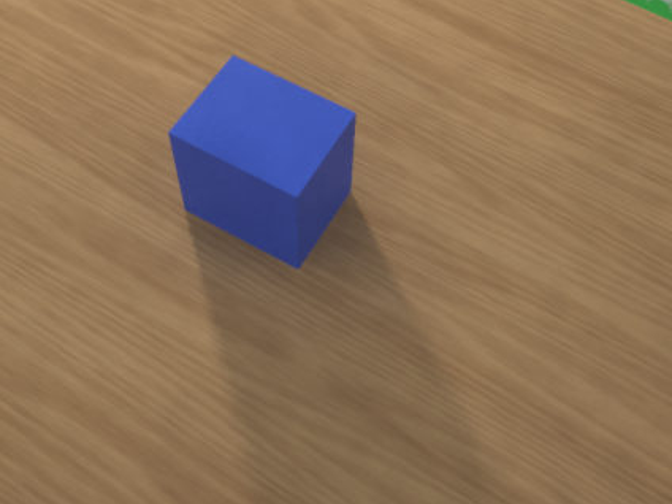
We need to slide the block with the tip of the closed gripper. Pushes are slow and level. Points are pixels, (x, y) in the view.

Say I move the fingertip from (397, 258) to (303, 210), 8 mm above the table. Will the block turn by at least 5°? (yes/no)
no
